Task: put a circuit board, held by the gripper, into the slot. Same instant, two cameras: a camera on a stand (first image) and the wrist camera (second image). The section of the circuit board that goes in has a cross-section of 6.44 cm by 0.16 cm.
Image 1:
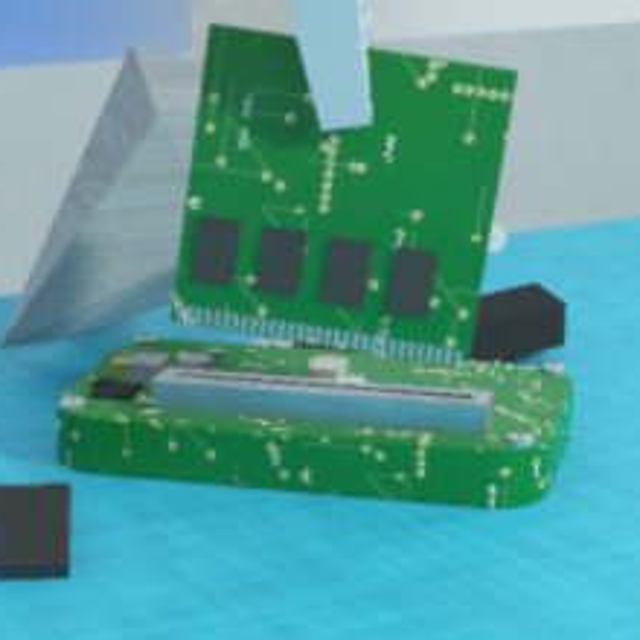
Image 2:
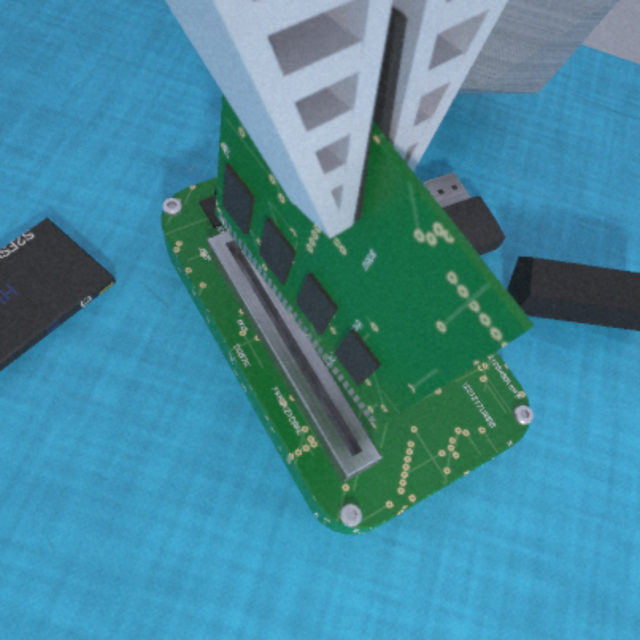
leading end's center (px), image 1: [318, 344]
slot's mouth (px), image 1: [321, 385]
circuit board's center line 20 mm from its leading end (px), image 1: [331, 254]
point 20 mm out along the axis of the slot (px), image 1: [322, 294]
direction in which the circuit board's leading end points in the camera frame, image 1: [-0.14, 0.95, 0.28]
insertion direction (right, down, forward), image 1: [0.00, 0.96, 0.27]
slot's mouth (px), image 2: [290, 341]
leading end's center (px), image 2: [296, 318]
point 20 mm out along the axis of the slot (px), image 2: [296, 301]
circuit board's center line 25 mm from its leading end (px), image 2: [317, 270]
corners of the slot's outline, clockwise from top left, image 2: [225, 243], [234, 239], [362, 451], [352, 456]
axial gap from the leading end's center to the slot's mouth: 0.0086 m
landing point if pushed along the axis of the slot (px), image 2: [293, 334]
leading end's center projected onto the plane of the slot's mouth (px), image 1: [317, 382]
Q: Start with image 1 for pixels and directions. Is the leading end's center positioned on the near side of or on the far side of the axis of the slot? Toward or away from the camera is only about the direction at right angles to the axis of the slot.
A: far side
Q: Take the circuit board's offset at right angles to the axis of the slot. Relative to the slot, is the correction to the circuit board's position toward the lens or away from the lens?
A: Toward the lens
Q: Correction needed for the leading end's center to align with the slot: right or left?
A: right
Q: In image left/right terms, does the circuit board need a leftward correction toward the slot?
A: No
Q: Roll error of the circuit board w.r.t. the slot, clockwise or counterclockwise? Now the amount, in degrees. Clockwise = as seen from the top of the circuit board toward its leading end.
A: 8 degrees counterclockwise
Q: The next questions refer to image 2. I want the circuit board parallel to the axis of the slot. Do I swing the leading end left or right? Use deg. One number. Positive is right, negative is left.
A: 6
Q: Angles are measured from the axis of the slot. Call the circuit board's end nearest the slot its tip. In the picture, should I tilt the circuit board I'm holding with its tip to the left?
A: No
